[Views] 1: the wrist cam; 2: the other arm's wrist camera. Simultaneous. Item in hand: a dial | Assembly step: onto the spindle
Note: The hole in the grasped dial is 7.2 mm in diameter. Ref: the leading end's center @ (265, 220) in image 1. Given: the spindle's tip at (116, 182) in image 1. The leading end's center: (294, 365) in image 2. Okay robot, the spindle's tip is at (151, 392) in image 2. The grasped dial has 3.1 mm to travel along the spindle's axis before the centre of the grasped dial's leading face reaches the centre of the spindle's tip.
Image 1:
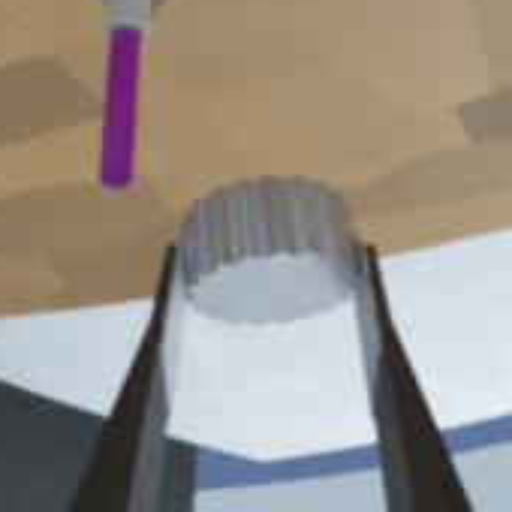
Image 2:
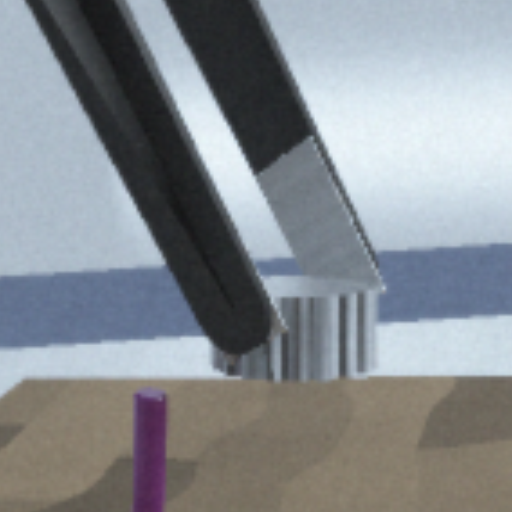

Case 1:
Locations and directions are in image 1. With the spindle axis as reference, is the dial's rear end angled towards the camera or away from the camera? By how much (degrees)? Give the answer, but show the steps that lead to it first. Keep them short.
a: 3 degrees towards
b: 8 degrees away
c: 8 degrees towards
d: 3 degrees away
If it were straight, the dial would be seen about 69° from end-on
It's seen about 61° from end-on
Its rear end leans 69 - 61 = 8° towards the camera, so its leading end points away from the camera
So: c
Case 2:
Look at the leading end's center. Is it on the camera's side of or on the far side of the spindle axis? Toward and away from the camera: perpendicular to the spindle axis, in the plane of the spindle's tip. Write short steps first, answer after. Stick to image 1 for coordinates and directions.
Image 1: leading end at (265, 220), spindle at (116, 182)
Image 2: leading end at (294, 365), spindle at (151, 392)
Let g be the gap along the axis, d the offset away from image 1's camera, and s the offset to the right in image 1
s ≈ 30.4 mm
In image 1 it looks 6.3 mm out along the axis: 0.92 g + 0.39 d - 0.04 s = 6.3
In image 2 it looks 30.4 mm across the axis (right is positive): 0.69 d + 0.72 s = 30.4
Solving: g = 2.9 mm, d = 12.3 mm
So: Far side
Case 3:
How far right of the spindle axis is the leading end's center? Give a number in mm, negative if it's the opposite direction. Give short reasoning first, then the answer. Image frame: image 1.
Leading end at (265, 220), spindle at (116, 182)
Gap along the axis ≈ 3.1 mm
Pushed straight on, it lands at (265, 206)
Its miss has a component of 149.3 px right
Scale that way ≈ 4.91 px/mm
Offset = 149.3 / 4.91 = 30.4 mm
So: 30.4
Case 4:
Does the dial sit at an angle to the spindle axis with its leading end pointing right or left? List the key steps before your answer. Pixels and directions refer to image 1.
Leading end at (265, 220)
10 mm back along its center line: (270, 262)
If it were straight, that would be at (267, 265)
The difference has a component of 2.7 px right
At about 4.88 px/mm, that's 2.7 / 4.88 = 0.6 mm
Its rear end leans asin(0.6 / 10) = 3° that way, so its leading end points left
So: Left
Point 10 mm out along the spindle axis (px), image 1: (113, 229)
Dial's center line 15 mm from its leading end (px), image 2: (293, 295)
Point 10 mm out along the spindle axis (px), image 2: (152, 345)
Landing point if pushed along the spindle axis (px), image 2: (293, 379)
